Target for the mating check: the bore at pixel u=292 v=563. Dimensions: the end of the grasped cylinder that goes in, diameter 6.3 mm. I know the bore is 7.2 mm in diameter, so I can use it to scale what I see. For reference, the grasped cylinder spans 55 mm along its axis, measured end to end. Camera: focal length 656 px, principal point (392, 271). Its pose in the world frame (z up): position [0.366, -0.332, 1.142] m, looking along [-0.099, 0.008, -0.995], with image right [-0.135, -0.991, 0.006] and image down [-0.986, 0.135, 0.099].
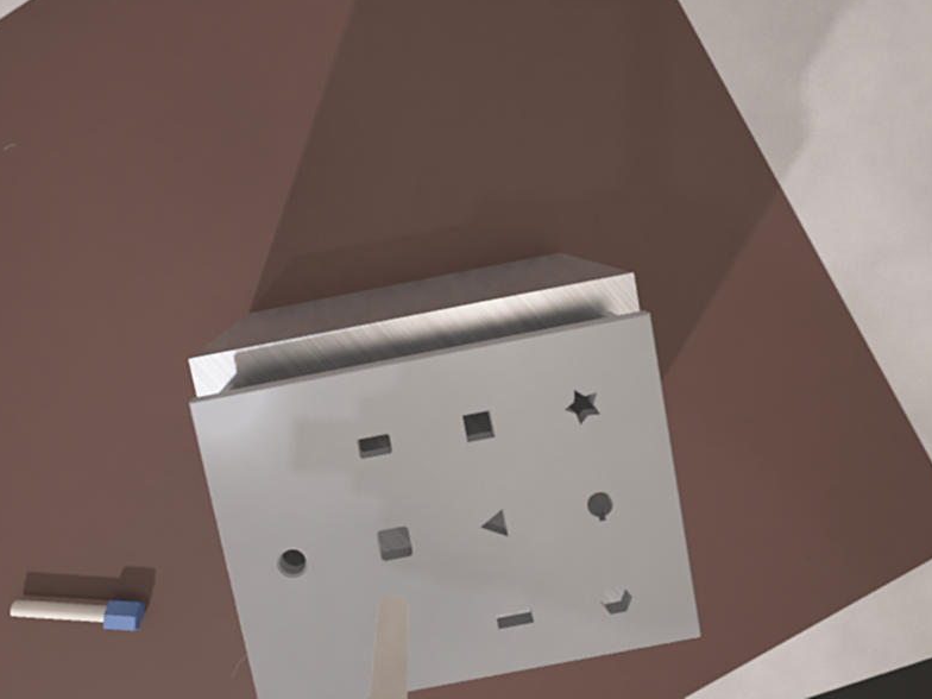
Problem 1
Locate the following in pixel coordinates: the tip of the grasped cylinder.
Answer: (393, 608)
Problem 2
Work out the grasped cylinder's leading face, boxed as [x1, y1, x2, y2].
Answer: [377, 594, 409, 621]
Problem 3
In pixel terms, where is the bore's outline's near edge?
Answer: (294, 550)
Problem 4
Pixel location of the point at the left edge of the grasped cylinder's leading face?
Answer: (377, 605)
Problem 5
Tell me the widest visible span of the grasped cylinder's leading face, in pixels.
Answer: 31 px
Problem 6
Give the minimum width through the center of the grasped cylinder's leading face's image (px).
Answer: 27 px
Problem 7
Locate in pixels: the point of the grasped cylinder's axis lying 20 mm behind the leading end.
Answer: (388, 693)
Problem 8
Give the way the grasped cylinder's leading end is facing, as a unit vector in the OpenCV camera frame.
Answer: [0.04, -0.22, 0.97]
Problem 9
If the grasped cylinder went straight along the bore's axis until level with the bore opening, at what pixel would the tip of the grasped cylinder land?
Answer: (392, 505)
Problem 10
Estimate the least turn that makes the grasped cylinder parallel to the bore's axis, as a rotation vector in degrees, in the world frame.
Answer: [4, 7, 0]
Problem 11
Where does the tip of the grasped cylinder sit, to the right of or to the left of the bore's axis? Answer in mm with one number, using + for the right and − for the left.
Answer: 24.3
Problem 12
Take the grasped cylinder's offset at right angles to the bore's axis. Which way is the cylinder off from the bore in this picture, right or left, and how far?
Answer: Right, 24.3 mm
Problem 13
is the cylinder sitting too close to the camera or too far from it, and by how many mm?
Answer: too close to the camera, 19.6 mm
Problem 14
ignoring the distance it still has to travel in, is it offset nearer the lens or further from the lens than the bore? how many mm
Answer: nearer the lens, 19.6 mm
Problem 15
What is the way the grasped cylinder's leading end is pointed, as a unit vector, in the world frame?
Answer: [0.12, -0.06, -0.99]
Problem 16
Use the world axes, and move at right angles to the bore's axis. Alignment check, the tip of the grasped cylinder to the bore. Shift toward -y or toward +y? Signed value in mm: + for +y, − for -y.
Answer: 28.8
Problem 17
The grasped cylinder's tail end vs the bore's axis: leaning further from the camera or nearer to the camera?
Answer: Further
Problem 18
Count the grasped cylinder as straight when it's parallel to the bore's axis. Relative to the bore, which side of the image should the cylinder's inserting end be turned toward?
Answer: Left
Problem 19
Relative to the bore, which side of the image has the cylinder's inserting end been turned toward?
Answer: Right
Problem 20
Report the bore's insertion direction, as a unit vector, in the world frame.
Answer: [0.00, 0.00, -1.00]
